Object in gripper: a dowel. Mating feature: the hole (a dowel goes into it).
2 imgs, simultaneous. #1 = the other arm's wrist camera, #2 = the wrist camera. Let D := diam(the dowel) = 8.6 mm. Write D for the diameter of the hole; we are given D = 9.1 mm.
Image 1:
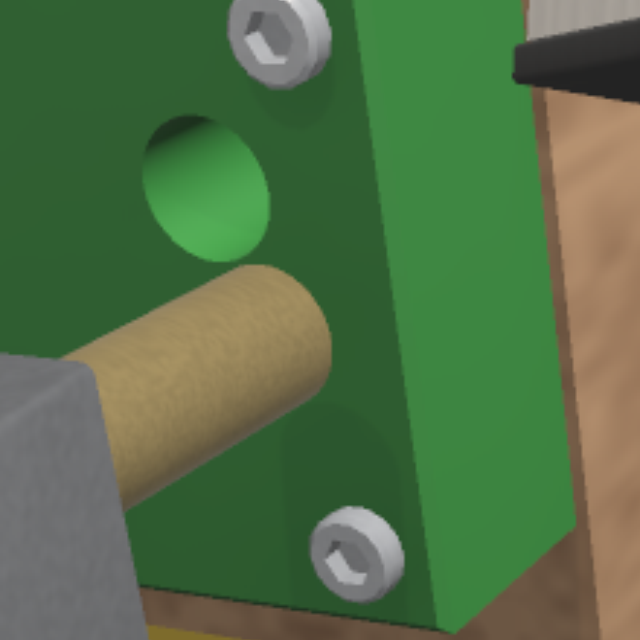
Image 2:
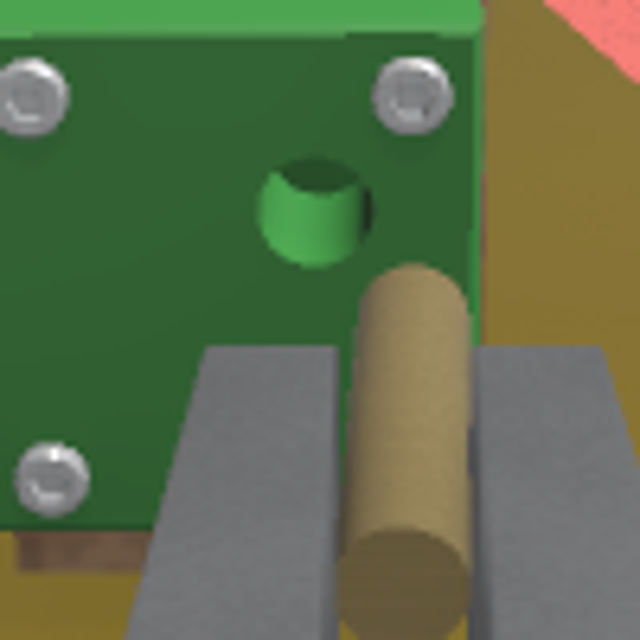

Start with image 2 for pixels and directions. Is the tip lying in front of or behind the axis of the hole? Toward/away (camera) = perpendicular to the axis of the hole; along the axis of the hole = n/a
behind

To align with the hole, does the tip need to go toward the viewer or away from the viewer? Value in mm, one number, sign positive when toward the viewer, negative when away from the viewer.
6

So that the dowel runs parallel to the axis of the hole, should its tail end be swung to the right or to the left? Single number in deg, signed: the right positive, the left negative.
1

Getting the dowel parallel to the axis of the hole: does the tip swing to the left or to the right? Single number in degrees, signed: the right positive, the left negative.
-1

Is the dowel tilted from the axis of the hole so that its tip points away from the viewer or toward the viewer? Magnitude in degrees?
1 degree away
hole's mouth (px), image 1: (205, 189)
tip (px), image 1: (269, 335)
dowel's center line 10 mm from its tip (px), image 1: (164, 394)
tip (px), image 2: (413, 317)
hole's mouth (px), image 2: (315, 212)
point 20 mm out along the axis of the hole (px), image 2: (308, 309)
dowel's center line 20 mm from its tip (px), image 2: (408, 422)
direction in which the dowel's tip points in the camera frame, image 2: [0.02, -0.44, 0.90]
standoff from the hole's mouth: 6 mm
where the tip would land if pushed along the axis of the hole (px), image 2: (412, 287)
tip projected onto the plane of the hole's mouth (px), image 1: (327, 299)

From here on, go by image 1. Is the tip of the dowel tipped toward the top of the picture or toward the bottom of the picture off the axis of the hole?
down

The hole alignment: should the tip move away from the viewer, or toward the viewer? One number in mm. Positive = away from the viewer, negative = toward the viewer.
4

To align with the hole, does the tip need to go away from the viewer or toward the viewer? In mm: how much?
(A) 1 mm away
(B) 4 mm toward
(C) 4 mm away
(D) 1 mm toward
C

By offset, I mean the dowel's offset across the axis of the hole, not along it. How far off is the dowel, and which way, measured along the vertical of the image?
9 mm toward the bottom

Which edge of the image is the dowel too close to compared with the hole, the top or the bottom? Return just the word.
bottom
